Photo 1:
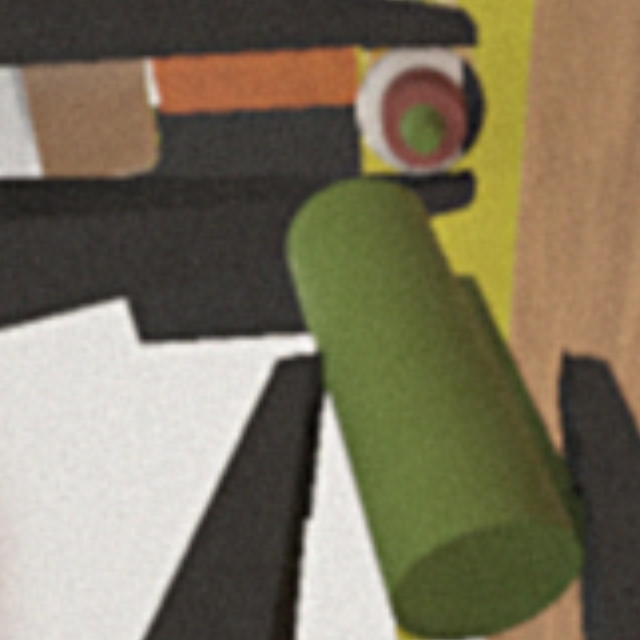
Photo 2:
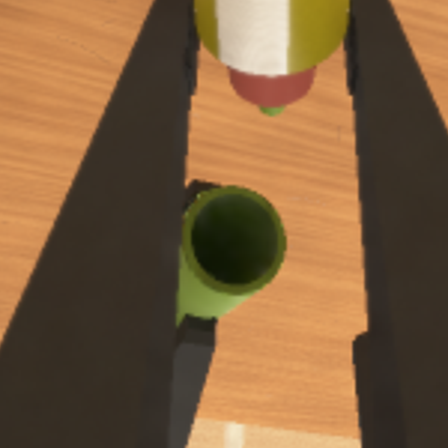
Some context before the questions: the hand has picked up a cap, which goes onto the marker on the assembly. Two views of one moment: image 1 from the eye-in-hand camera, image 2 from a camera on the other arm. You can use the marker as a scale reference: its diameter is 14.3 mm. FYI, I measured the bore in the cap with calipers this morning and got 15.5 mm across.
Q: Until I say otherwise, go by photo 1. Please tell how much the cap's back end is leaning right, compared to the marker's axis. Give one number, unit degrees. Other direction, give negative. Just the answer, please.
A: 15.3
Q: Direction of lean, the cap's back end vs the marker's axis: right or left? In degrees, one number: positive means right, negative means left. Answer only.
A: 15.3
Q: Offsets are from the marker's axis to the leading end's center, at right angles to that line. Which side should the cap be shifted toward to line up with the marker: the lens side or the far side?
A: the lens side
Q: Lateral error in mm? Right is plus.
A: -8.4 mm
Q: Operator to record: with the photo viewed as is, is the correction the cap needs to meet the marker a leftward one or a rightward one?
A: Rightward
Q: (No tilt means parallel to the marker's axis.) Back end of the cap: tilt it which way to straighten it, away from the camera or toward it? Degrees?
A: Toward the camera, 16.6°
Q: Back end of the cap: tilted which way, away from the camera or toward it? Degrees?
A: Away from the camera, 16.6°
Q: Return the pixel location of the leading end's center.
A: (359, 240)
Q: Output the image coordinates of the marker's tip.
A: (424, 139)
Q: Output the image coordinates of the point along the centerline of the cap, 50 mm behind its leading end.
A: (473, 548)
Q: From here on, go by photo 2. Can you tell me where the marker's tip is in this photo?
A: (271, 105)
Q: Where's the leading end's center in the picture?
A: (235, 238)
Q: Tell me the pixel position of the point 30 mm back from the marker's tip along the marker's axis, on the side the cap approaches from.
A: (271, 207)
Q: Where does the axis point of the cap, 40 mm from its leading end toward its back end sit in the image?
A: (187, 284)
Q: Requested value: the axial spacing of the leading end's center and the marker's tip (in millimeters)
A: 25.3 mm
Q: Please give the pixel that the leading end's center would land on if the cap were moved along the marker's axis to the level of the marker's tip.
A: (229, 151)
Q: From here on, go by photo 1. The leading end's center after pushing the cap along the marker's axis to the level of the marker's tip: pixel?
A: (366, 183)
